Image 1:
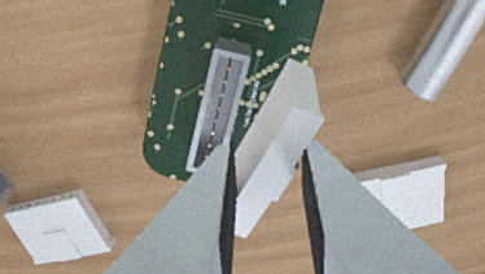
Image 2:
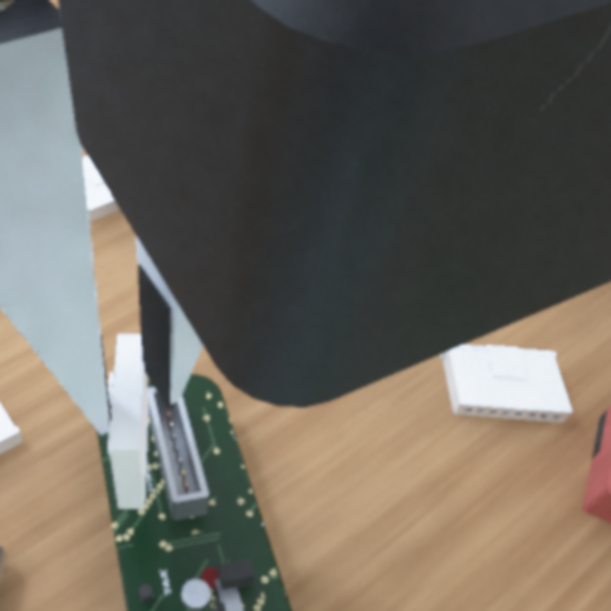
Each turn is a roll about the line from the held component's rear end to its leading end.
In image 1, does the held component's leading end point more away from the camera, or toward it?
away
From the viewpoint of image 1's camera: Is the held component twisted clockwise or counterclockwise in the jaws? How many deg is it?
28 deg clockwise
